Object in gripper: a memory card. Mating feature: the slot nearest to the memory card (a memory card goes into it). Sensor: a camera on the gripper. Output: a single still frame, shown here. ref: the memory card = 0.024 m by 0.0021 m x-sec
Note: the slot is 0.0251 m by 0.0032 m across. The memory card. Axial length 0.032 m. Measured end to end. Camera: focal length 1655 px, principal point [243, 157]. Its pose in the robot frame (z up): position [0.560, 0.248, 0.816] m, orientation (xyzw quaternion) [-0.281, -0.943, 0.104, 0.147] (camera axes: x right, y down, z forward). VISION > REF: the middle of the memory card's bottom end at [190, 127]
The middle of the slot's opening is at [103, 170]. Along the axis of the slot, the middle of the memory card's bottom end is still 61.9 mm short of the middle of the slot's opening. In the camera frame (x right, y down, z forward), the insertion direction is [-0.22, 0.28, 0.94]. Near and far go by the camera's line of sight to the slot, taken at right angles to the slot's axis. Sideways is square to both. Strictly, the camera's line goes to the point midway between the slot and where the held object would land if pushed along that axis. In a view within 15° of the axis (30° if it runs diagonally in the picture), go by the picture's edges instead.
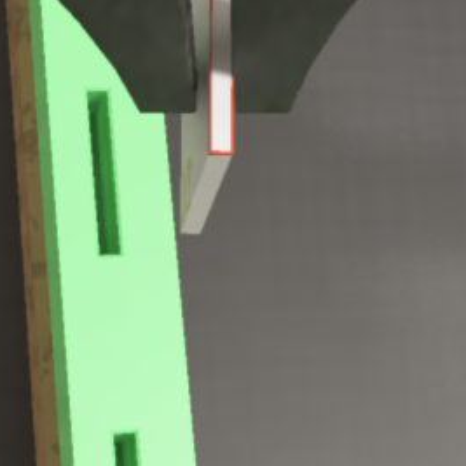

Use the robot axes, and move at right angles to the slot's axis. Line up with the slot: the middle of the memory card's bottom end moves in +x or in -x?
-x

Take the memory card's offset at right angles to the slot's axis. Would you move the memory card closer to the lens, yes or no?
No

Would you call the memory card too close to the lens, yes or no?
Yes

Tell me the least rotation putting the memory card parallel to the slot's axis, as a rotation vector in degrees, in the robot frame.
[-3, -5, 0]

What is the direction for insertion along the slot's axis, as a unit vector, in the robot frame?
[0.00, 0.00, -1.00]

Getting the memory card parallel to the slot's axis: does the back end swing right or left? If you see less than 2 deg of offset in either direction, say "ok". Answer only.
right

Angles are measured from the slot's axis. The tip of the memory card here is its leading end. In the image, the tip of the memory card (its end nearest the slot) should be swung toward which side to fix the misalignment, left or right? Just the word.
left

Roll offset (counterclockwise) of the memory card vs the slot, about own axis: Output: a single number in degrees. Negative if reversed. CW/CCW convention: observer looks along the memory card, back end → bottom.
-6

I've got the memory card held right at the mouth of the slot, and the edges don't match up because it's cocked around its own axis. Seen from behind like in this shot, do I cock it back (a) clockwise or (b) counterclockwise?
b

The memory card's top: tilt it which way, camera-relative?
Away from the camera.
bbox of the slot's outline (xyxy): [86, 89, 121, 254]
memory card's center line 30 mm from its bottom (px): [219, 33]
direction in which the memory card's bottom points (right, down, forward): [-0.12, 0.27, 0.96]
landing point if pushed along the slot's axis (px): [110, 253]
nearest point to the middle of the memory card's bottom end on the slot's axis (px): [180, 20]
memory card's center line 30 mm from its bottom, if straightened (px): [251, 31]
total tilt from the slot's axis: 6 deg
